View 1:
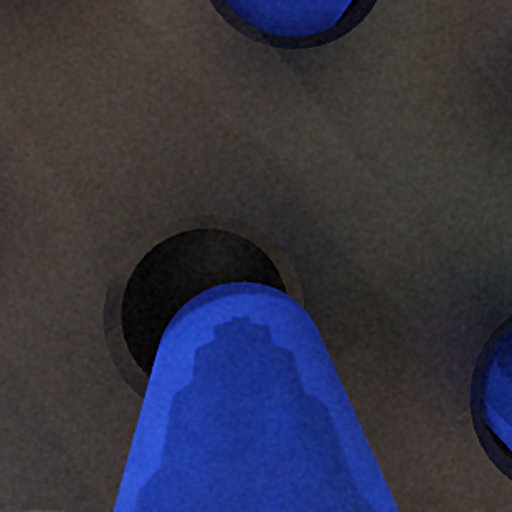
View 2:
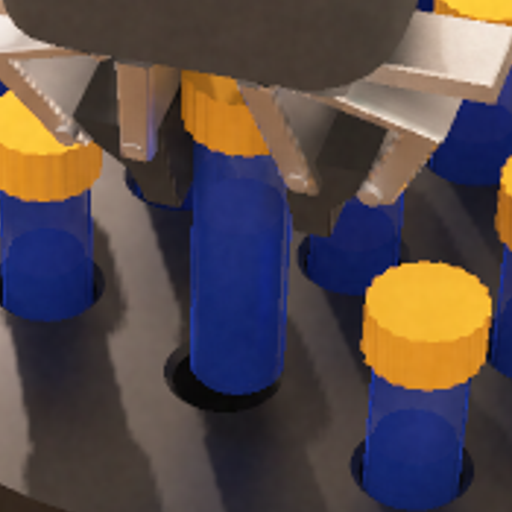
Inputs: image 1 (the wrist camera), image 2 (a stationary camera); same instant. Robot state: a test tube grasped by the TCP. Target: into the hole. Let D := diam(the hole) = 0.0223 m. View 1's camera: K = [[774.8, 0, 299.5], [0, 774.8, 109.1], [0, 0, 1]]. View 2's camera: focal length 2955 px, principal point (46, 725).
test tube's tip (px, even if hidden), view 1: (241, 363)
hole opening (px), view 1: (204, 315)
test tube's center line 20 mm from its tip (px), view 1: (246, 430)
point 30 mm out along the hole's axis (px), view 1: (190, 377)
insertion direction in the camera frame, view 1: [-0.08, 0.07, 0.99]
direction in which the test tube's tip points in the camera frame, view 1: [-0.10, 0.01, 0.99]
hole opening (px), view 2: (223, 372)
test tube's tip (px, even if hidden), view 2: (236, 364)
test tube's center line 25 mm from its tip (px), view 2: (239, 279)
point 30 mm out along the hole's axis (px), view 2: (227, 265)
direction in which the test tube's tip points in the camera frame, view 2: [0.02, 0.62, 0.79]
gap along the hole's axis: 8 mm
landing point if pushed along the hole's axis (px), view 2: (235, 390)
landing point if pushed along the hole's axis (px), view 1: (240, 349)
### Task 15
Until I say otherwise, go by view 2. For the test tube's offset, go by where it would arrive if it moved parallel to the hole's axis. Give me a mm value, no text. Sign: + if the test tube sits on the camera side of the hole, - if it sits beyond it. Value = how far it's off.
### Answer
6
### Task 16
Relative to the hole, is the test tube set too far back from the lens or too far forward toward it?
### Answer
Too far forward toward the lens, 6 mm.
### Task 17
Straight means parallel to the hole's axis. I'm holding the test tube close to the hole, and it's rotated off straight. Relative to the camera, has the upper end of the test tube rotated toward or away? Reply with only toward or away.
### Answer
toward
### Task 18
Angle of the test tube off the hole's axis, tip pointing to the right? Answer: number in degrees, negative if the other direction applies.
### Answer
0
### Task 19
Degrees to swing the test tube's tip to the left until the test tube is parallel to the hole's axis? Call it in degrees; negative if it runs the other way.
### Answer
0
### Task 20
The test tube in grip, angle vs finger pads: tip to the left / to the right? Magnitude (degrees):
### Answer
left, 6°
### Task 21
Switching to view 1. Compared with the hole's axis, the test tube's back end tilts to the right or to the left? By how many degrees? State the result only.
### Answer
right, 1°
